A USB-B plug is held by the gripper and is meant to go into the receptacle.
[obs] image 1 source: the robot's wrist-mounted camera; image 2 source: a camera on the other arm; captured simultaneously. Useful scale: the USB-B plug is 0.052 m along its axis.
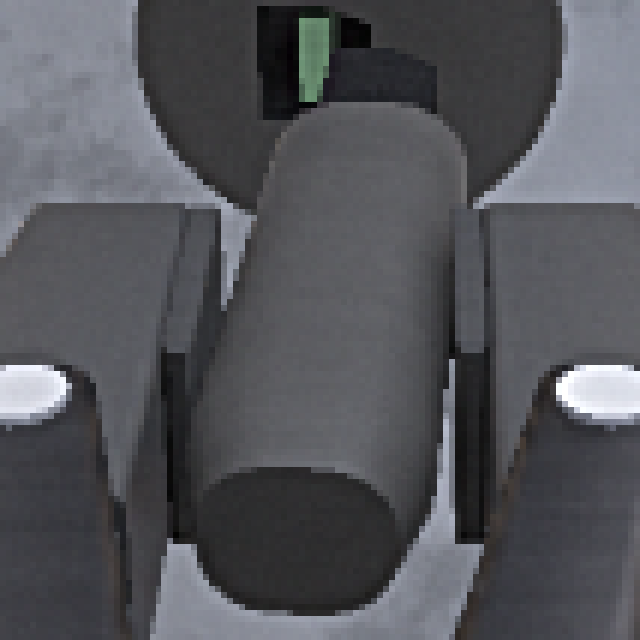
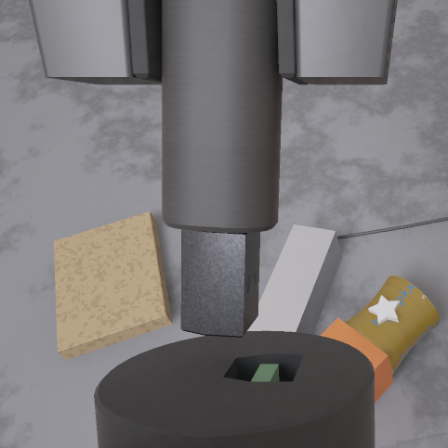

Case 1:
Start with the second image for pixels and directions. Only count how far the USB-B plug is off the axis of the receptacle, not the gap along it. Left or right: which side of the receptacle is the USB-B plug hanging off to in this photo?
left
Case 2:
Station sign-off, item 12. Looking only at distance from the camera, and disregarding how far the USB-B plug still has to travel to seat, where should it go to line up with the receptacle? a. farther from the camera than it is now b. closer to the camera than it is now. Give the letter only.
b
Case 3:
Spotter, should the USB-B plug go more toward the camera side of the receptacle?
Yes
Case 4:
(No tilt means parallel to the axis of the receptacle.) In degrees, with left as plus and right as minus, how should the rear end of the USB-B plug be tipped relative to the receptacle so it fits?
+3°
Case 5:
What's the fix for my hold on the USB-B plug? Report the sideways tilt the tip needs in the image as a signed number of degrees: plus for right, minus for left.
3°
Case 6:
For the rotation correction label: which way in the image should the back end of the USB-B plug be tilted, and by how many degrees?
Left, 3°
